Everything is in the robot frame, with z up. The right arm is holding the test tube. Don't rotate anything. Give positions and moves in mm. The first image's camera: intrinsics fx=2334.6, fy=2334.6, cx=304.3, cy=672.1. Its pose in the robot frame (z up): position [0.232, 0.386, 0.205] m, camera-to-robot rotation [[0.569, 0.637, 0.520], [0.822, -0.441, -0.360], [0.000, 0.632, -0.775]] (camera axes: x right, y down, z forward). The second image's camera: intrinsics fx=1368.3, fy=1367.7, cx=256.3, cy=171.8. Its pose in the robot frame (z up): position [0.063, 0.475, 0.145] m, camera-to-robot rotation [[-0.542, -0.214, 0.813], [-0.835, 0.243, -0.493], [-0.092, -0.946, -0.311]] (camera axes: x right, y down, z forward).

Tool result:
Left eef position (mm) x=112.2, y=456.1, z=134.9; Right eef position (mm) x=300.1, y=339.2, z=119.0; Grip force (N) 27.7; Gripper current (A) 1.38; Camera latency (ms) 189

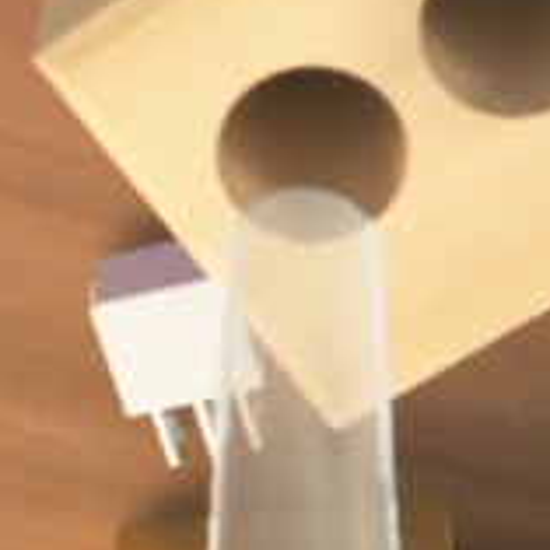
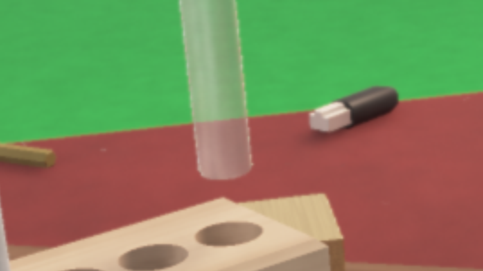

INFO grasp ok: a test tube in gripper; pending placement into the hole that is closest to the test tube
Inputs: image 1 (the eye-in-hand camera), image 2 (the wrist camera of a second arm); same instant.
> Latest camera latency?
189 ms

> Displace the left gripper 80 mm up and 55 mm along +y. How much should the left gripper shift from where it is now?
x=0.0, y=55.0, z=80.0
